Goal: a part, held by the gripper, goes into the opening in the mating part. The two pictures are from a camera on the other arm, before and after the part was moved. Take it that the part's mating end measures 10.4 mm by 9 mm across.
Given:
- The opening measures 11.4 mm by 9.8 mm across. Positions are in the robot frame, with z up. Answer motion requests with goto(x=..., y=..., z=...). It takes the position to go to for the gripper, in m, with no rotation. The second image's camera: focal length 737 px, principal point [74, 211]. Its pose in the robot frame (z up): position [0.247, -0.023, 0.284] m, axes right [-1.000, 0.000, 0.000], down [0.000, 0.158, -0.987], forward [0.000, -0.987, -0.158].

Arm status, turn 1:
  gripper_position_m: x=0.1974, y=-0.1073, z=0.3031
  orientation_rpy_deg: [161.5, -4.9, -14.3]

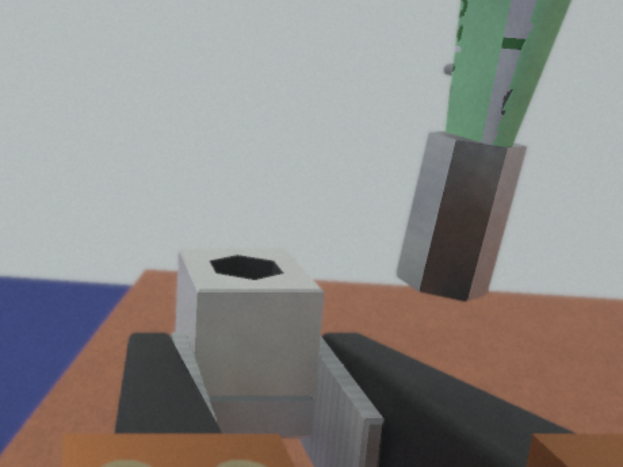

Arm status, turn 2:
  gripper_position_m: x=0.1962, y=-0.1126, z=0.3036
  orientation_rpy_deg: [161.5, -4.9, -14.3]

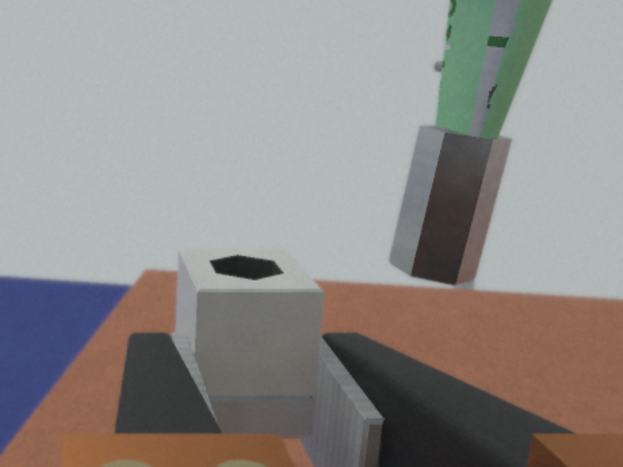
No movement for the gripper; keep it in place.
goto(x=0.1962, y=-0.1126, z=0.3036)

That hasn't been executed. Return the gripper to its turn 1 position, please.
goto(x=0.1974, y=-0.1073, z=0.3031)
